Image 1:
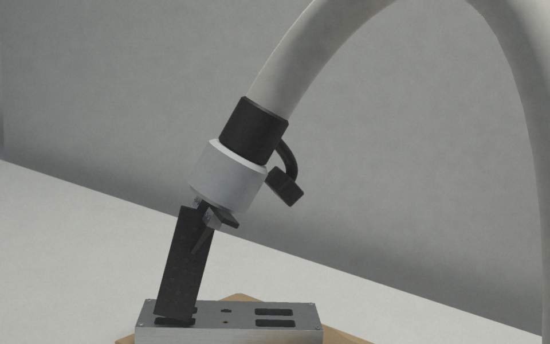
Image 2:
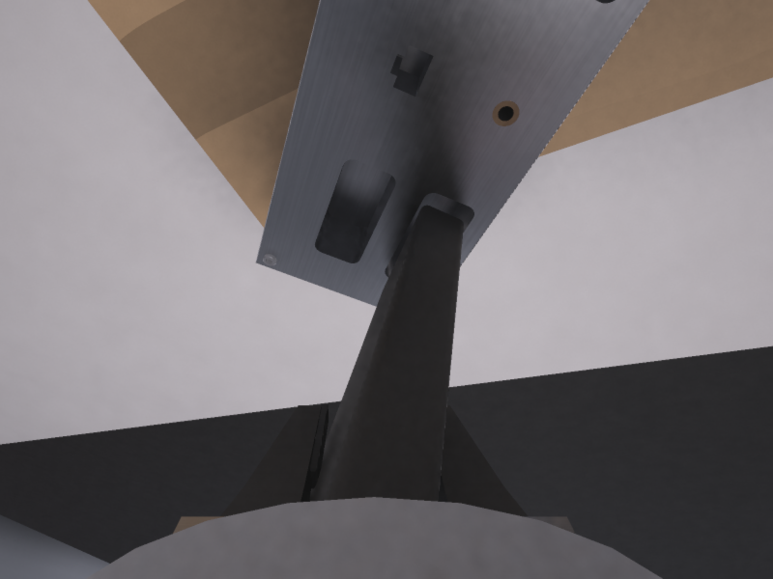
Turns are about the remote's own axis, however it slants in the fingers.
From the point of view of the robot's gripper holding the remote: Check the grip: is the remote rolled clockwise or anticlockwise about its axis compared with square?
clockwise
